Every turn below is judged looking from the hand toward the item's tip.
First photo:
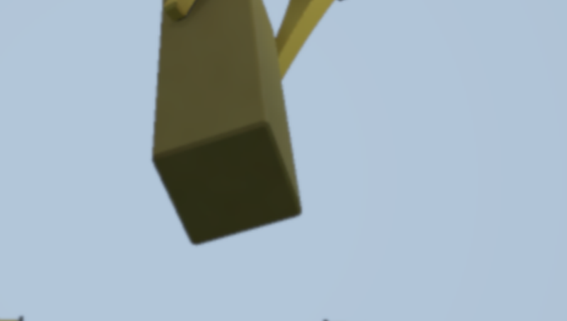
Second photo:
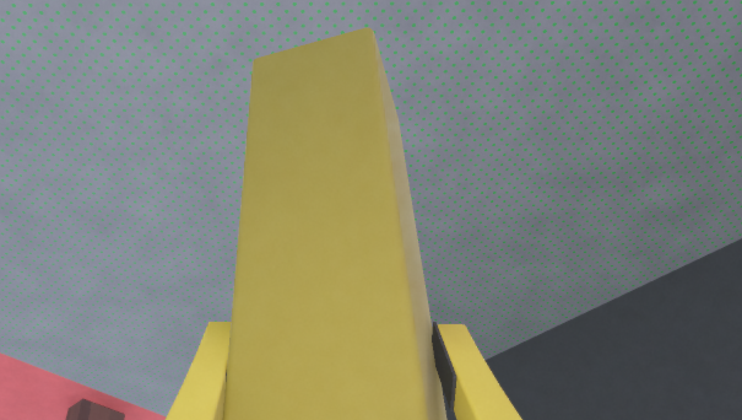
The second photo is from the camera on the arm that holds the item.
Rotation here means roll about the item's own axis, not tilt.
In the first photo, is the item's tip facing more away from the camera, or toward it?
Toward

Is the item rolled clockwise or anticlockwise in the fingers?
Anticlockwise
